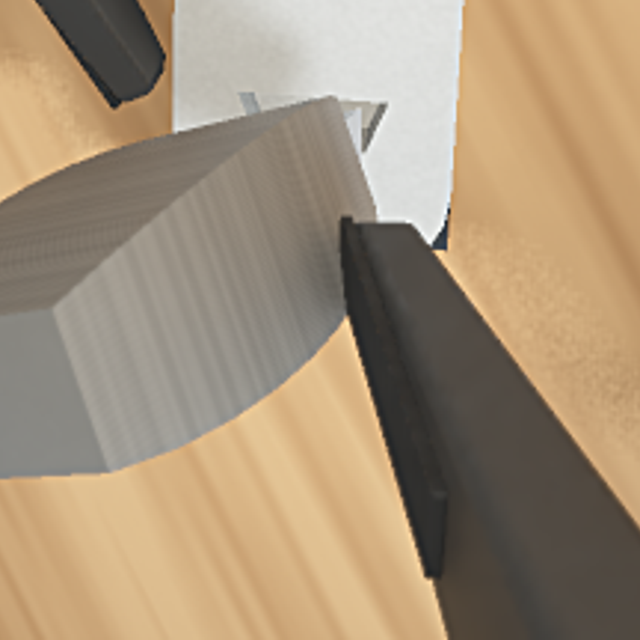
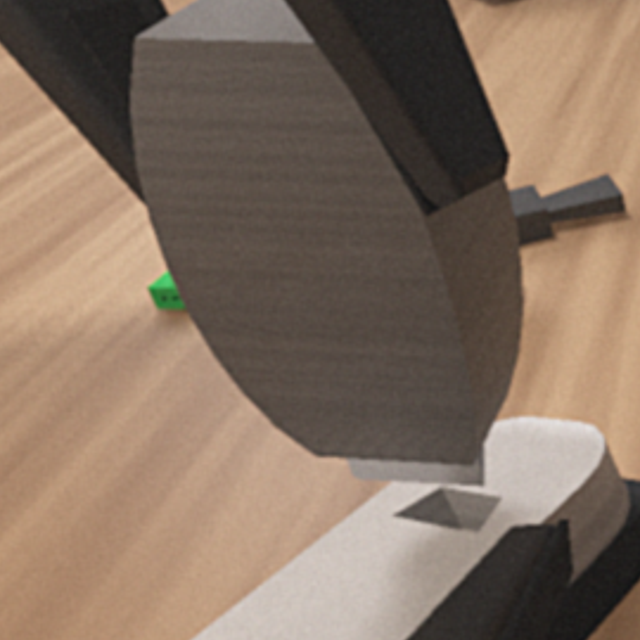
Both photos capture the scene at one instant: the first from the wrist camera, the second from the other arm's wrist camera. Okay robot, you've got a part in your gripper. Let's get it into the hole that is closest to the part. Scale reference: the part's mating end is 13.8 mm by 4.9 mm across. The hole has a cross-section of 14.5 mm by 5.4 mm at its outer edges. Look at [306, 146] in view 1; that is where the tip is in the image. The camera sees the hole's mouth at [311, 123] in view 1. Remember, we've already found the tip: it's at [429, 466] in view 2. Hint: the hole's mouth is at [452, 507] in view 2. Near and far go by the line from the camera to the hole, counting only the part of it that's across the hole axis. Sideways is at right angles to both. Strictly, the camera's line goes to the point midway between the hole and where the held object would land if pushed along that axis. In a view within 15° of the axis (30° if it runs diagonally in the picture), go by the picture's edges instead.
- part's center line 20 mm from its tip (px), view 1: [203, 227]
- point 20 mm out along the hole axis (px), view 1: [291, 221]
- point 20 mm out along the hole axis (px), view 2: [366, 346]
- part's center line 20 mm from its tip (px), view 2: [377, 313]
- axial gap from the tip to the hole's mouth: 6 mm
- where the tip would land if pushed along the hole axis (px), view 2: [452, 508]
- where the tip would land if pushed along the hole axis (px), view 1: [311, 122]

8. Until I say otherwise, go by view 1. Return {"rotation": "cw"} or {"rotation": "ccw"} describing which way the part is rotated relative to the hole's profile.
{"rotation": "ccw"}

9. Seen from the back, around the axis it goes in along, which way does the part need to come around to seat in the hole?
Clockwise

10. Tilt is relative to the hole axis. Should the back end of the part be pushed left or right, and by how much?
Right, 19°

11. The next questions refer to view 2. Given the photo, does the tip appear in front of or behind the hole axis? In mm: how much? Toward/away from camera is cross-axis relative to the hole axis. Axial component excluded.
0 mm
